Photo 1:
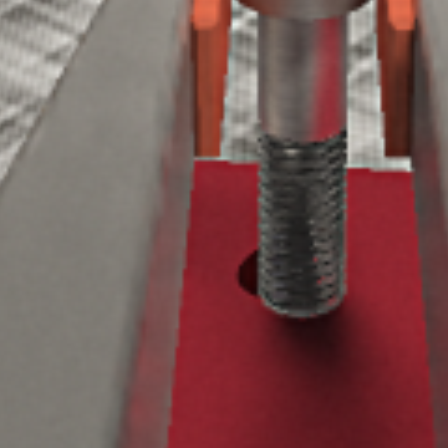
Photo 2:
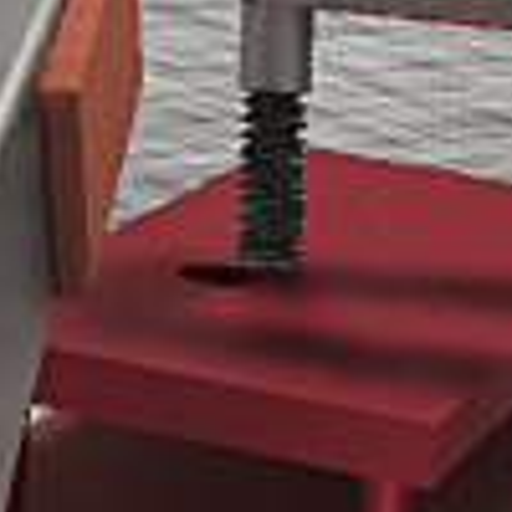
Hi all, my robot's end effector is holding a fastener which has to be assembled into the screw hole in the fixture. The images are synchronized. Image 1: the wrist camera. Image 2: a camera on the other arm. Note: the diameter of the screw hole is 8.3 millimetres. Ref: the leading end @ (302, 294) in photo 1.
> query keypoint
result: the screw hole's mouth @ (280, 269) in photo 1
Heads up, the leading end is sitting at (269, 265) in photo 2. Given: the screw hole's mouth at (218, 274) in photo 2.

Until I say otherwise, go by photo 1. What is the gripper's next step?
Swing the fastener's upper end 11° to the left and 3° toward the viewer, pivoting on its leading end. Shift the fastener 1.5 mm to the left and 5.4 mm away from the viewer. Then slide it straight in.
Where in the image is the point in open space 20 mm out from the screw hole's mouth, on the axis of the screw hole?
(239, 95)
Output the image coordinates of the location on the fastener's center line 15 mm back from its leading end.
(302, 154)
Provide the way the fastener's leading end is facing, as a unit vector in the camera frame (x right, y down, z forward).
[-0.01, 0.90, 0.45]
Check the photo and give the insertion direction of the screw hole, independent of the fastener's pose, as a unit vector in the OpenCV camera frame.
[0.17, 0.85, 0.50]
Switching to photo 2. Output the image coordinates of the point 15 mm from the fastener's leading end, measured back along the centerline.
(274, 123)
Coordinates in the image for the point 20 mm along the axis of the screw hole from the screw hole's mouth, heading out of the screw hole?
(235, 88)
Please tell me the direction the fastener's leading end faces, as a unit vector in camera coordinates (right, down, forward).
[-0.03, 1.00, 0.02]
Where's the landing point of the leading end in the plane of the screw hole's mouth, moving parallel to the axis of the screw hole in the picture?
(268, 273)
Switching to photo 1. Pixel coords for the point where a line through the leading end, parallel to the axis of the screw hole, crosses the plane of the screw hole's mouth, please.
(303, 301)
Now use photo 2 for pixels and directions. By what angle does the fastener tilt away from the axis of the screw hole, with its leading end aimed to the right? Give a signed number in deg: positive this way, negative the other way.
4
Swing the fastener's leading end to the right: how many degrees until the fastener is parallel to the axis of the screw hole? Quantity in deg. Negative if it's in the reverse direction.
-4
